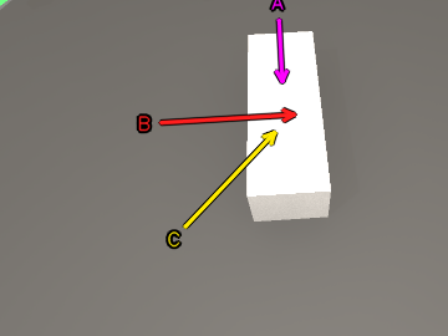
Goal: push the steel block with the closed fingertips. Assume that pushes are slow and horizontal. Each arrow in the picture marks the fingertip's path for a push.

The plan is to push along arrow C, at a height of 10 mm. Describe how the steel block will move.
It slides, and turns counterclockwise by about 20° (seen from above).
